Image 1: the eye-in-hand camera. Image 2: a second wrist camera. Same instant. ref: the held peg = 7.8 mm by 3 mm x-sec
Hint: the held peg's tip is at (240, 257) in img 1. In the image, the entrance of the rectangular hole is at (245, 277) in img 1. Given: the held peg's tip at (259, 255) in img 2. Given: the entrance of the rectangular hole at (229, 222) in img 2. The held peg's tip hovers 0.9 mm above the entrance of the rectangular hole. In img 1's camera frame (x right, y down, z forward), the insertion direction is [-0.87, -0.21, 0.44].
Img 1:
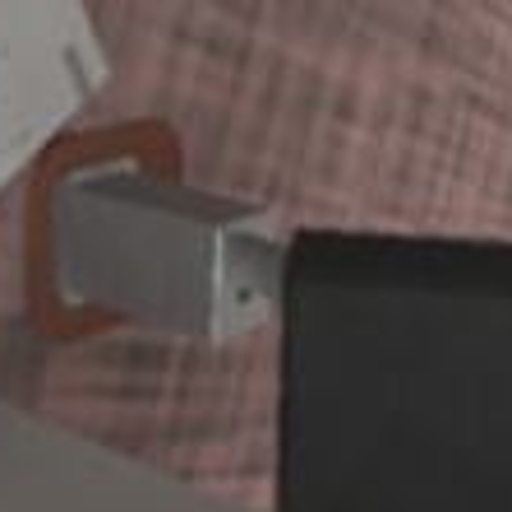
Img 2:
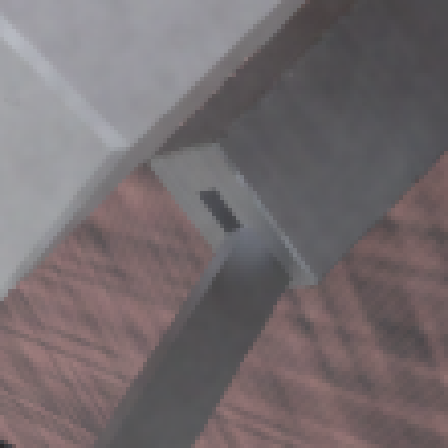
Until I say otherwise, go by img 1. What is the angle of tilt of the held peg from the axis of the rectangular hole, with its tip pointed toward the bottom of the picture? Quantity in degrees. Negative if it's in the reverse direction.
-5

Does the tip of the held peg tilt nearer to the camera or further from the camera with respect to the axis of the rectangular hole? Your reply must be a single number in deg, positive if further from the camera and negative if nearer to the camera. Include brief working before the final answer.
If it were straight, the held peg would be seen about 55° from end-on
It's seen about 36° from end-on
Its tail end leans 55 - 36 = 19° nearer to the camera, so its tip points further from the camera
Answer: 19

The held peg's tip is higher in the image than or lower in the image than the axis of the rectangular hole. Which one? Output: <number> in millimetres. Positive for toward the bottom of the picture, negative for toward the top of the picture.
-2.7

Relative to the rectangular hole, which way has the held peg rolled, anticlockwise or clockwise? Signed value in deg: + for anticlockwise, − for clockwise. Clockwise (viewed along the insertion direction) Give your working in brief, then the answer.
Across its tip, its midline runs from (240, 232) to (240, 281)
Matched to the rectangular hole, that would run from (241, 232) to (240, 281)
So it's rolled about 2° anticlockwise
Answer: 2

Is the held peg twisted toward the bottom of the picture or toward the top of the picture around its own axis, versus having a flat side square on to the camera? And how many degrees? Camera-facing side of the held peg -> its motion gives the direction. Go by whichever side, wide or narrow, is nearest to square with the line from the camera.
Can't tell exactly from this view: somewhere between 18° down and 57° down. A closer look or another angle would help.

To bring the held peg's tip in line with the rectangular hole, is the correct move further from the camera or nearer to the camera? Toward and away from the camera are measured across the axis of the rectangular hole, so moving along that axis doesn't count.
further
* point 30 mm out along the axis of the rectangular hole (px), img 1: (409, 327)
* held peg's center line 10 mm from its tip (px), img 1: (276, 274)
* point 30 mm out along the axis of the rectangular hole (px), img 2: (38, 414)
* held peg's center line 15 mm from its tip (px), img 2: (201, 351)
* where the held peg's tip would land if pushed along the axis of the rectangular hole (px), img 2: (265, 250)
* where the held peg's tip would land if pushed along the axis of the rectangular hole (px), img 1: (236, 255)

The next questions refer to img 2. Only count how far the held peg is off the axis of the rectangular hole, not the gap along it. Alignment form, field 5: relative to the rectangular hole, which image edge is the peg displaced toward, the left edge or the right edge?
Right edge

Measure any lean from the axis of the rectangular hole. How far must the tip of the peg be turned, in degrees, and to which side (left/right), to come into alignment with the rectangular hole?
9 degrees, right
